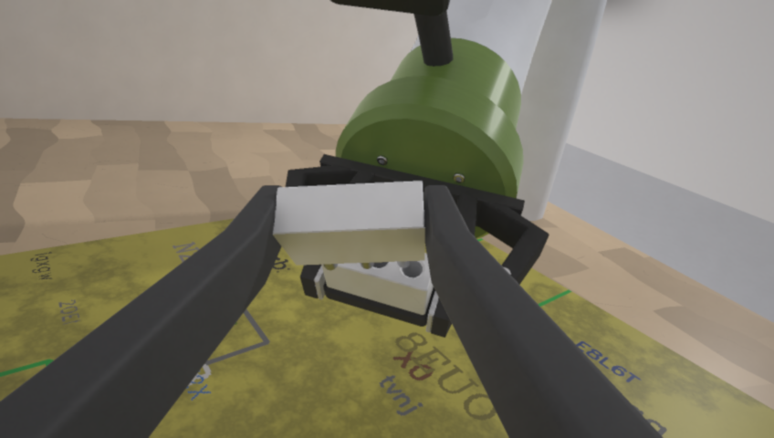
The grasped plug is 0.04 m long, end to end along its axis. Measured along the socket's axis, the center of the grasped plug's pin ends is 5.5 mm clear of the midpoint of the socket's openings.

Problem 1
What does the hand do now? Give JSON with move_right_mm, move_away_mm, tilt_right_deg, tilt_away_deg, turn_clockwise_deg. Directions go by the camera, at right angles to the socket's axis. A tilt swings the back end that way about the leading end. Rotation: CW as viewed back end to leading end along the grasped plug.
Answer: {"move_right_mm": 3.9, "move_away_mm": 4.6, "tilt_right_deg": 4, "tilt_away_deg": 11, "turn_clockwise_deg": 18}
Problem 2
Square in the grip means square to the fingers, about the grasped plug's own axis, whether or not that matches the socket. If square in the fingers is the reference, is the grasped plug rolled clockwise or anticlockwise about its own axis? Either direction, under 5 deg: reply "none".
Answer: none
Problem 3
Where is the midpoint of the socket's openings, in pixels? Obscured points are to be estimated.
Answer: [378, 258]
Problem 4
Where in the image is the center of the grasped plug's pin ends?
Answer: [367, 262]
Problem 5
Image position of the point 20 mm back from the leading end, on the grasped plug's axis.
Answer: [359, 238]
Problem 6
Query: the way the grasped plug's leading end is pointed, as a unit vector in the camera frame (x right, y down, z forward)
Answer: [0.08, 0.44, 0.90]
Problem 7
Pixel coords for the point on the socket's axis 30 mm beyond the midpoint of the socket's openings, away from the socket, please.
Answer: [375, 203]
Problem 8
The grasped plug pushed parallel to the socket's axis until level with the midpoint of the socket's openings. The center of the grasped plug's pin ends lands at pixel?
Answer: [368, 270]
